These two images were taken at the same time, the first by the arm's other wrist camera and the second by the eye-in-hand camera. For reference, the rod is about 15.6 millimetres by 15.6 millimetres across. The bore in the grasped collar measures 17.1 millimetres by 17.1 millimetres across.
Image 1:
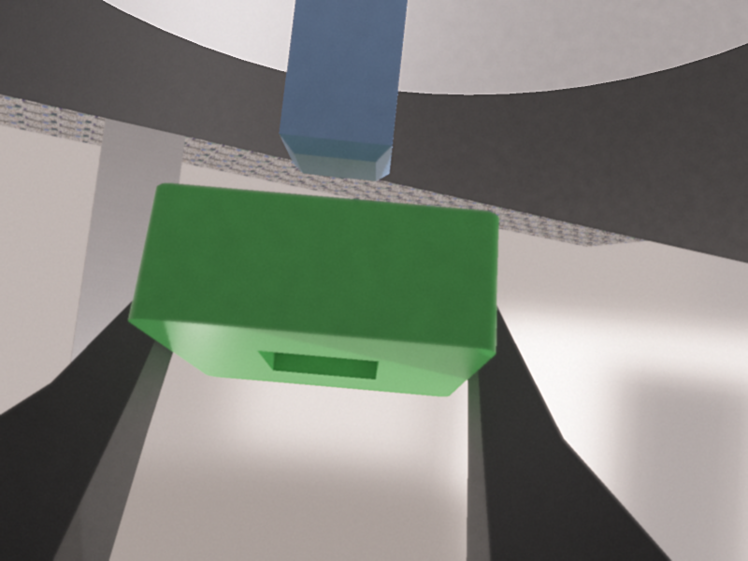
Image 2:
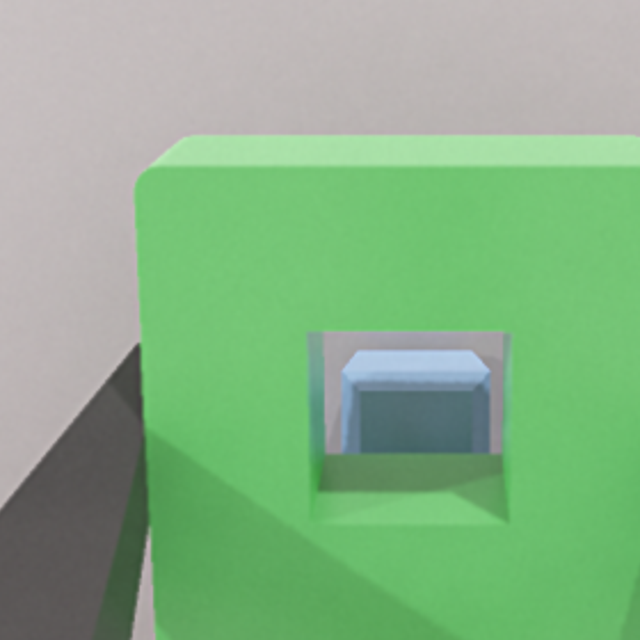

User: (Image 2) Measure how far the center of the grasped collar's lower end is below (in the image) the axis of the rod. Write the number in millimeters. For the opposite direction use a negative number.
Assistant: -8.7
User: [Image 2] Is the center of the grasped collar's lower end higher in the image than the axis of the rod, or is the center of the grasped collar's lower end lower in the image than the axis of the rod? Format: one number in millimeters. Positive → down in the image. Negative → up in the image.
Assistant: -8.7
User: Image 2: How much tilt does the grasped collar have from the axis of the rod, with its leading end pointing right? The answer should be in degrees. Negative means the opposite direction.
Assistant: +1
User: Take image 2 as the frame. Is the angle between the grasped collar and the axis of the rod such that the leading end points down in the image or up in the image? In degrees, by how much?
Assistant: 13° up
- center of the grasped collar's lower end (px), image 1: [333, 255]
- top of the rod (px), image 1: [337, 168]
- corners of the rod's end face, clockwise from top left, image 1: [293, 153], [375, 162], [375, 181], [302, 173]
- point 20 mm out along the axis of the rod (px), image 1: [322, 301]
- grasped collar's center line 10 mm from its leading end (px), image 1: [327, 315]
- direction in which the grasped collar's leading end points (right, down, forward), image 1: [0.08, -0.95, 0.30]
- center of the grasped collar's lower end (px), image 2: [413, 369]
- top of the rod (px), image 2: [416, 446]
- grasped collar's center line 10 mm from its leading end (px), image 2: [411, 400]
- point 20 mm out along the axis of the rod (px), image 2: [416, 470]
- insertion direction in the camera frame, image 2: [0.00, -0.02, 1.00]
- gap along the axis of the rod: 12.0 mm
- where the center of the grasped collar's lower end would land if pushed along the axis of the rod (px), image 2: [413, 362]
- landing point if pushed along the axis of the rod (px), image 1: [341, 182]
